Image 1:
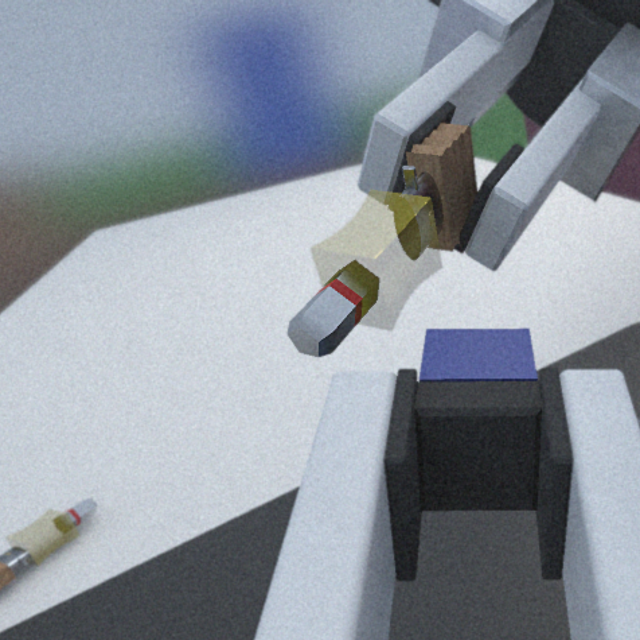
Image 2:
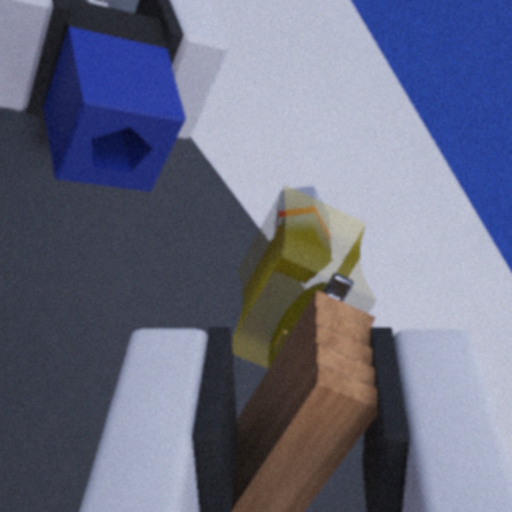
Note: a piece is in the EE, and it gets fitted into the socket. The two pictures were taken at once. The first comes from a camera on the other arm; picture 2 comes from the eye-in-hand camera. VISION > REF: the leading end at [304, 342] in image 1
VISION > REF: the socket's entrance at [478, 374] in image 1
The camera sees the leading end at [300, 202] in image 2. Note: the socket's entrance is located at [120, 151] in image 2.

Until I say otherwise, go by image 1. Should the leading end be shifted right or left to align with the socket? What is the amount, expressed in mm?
Right, 28 mm
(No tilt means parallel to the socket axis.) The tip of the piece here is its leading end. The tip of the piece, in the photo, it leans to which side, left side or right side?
left
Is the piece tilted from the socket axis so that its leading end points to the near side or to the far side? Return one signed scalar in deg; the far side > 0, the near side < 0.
23
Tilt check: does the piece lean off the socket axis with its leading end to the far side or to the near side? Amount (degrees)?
Far side, 23°
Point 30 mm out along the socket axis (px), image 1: [477, 300]
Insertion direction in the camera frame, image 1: [0.01, 0.49, -0.87]
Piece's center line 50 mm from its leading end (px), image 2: [300, 396]
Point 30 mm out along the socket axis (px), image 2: [155, 314]
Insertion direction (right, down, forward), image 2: [-0.25, -0.84, 0.48]
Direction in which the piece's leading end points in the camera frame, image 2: [0.02, -0.57, 0.82]
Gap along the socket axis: 8 mm
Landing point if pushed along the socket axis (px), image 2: [288, 168]
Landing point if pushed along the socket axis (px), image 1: [294, 364]
